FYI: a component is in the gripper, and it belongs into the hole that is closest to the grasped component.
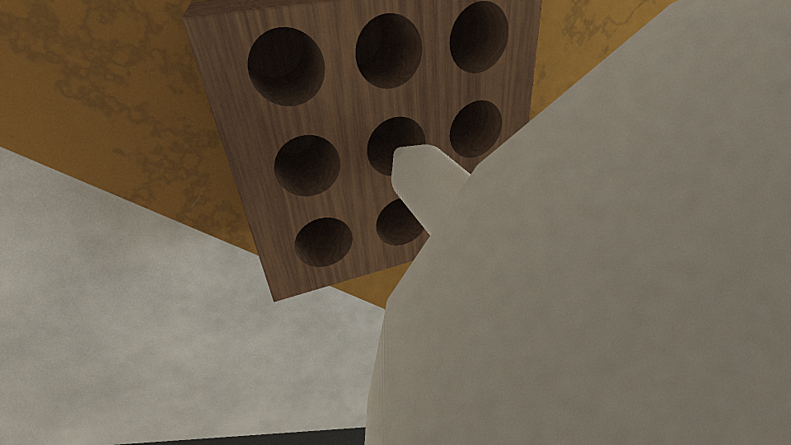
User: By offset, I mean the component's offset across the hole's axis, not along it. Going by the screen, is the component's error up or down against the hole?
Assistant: The error is down on the screen.
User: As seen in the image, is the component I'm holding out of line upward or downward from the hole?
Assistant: downward
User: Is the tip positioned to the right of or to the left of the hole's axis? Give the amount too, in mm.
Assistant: right, 1 mm
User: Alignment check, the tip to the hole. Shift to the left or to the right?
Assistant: left
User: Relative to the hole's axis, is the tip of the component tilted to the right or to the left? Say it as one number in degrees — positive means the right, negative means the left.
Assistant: 0
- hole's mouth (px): (396, 147)
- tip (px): (400, 153)
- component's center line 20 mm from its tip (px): (419, 173)
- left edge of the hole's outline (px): (367, 151)
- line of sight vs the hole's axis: 30°
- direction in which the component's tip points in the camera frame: [-0.35, -0.50, 0.79]
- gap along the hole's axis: 2 mm
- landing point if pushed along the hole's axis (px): (398, 152)
